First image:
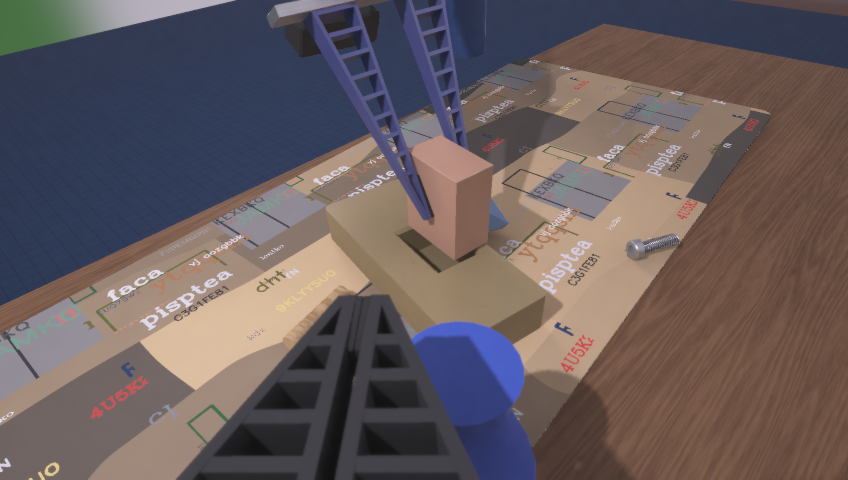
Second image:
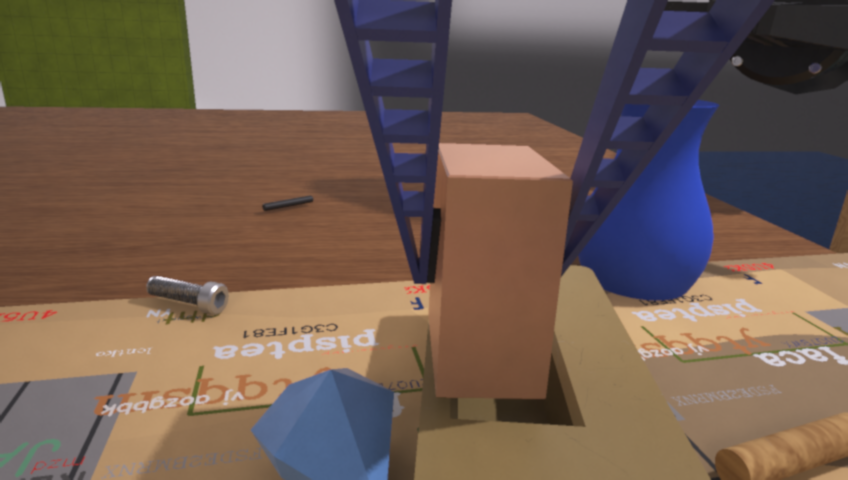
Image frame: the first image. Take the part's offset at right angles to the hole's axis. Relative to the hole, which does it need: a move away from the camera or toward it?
toward
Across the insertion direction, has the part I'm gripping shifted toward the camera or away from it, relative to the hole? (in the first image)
It has shifted away from the camera.
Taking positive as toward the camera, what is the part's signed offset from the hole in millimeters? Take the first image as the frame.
-4 mm
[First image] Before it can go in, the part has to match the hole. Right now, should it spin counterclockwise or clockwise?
clockwise
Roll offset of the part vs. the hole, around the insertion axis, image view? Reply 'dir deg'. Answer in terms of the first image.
ccw 4.8
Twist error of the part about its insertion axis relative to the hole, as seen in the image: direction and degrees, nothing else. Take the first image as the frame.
counterclockwise 4.8°
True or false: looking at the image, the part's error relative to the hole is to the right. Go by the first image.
True
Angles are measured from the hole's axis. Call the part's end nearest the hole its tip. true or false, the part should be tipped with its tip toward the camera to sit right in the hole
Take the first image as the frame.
true
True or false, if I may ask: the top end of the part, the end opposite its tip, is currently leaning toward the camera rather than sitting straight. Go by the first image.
True
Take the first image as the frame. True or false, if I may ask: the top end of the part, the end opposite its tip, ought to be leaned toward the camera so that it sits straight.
False
